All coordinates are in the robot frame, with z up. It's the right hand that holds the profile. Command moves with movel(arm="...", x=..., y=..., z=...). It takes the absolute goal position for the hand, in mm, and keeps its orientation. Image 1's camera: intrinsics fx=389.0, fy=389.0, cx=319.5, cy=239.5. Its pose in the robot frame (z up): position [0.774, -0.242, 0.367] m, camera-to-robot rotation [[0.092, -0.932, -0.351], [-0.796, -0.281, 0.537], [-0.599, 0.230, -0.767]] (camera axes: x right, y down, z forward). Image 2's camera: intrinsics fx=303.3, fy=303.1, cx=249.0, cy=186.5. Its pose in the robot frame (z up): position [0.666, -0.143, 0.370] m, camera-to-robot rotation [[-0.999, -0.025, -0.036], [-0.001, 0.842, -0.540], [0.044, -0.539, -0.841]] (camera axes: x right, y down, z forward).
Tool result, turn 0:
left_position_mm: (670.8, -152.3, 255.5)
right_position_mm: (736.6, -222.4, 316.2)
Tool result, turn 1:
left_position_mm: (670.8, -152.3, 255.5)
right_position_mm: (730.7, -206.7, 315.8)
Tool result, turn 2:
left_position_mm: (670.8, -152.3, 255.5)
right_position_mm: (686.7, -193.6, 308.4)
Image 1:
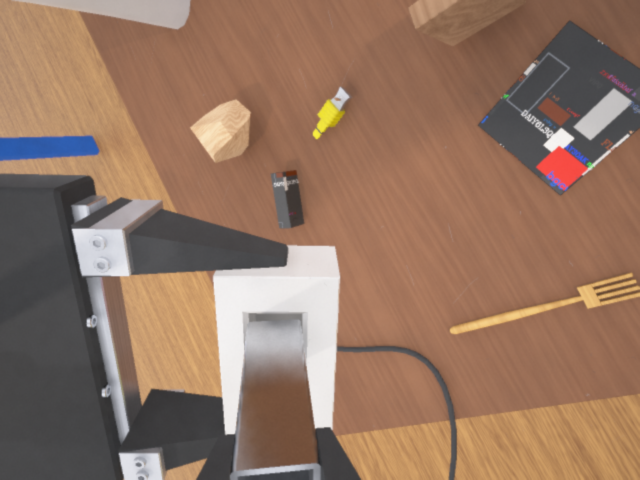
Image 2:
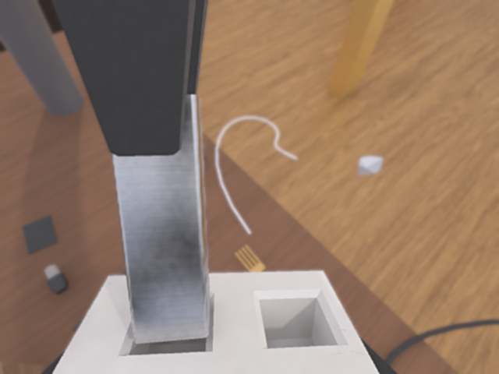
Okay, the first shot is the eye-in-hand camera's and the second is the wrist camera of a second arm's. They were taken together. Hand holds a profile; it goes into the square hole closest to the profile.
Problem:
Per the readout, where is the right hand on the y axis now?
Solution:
-193.6
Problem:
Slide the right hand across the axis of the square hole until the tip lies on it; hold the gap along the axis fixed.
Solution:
movel(arm="right", x=687.7, y=-193.7, z=308.3)
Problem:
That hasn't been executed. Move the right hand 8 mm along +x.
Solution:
movel(arm="right", x=694.7, y=-193.6, z=308.4)
